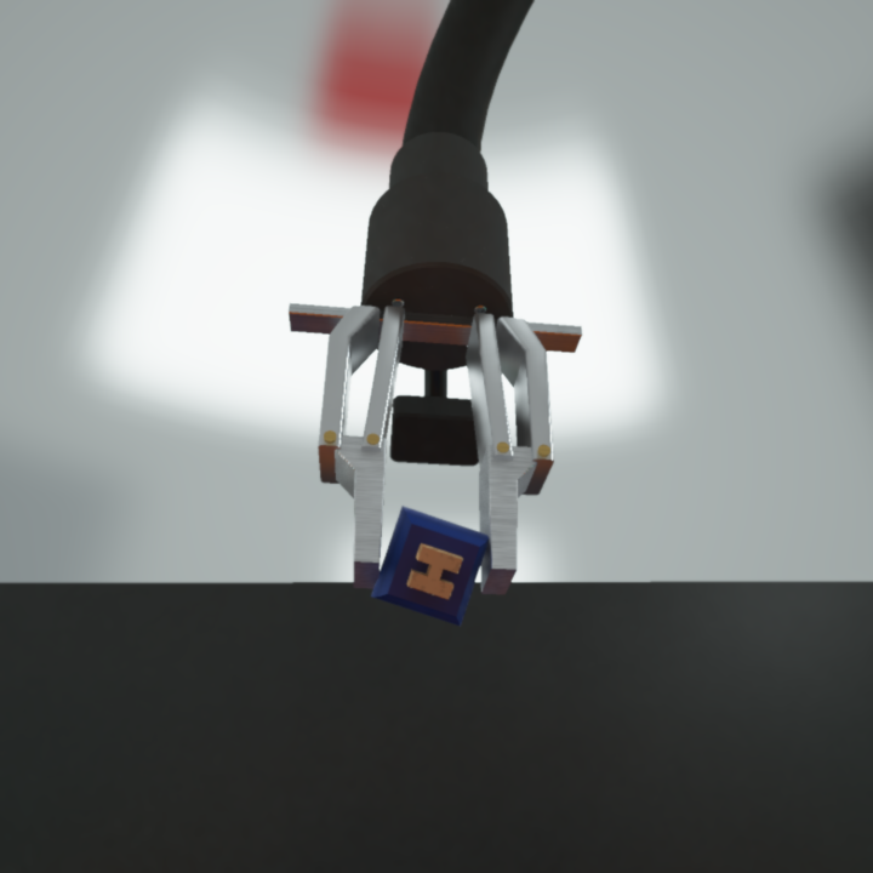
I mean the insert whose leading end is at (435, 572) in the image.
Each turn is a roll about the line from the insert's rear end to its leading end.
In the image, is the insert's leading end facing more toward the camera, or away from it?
Toward
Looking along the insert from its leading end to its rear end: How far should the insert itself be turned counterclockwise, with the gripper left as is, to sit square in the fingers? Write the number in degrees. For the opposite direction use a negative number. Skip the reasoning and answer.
16
